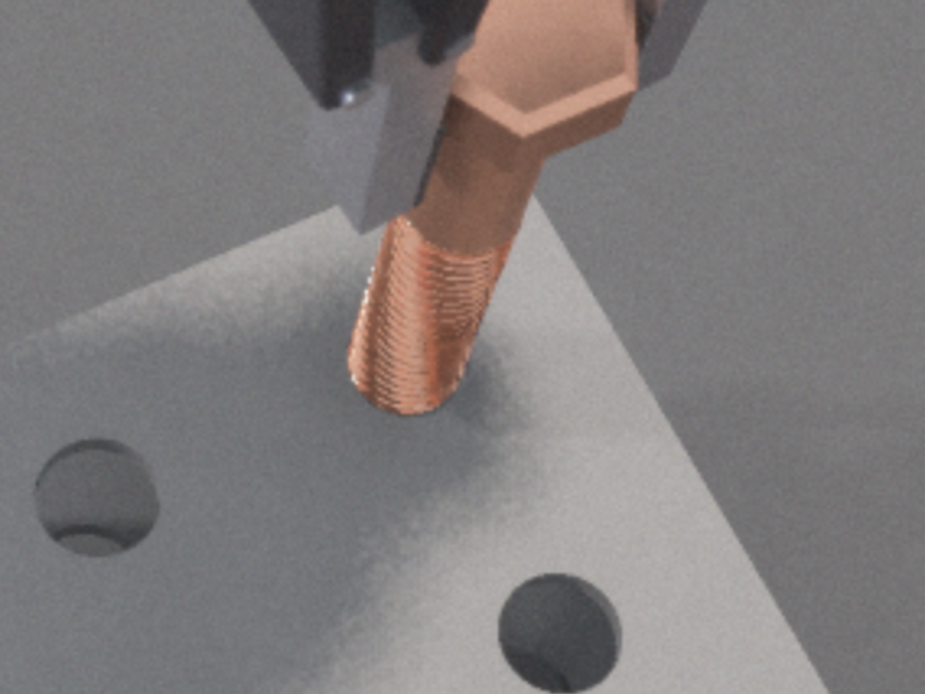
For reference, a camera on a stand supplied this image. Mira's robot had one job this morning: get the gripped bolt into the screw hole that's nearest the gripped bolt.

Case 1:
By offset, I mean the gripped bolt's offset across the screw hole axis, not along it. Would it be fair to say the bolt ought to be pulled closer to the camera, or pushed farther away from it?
pushed
